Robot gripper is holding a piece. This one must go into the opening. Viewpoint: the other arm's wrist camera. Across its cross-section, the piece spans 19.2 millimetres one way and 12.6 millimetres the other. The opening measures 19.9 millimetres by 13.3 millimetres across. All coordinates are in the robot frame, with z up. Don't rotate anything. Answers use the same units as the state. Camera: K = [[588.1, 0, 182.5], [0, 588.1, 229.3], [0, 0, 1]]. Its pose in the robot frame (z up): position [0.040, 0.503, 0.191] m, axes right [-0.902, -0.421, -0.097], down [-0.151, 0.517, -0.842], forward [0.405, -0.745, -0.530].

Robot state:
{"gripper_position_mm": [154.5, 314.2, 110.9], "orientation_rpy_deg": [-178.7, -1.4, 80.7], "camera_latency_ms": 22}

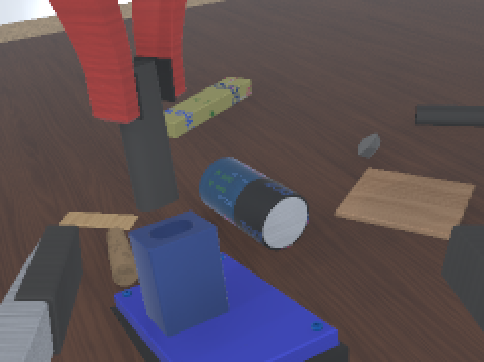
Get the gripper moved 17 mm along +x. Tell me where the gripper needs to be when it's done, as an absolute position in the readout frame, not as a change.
[171.5, 314.2, 110.9]
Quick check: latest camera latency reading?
22 ms
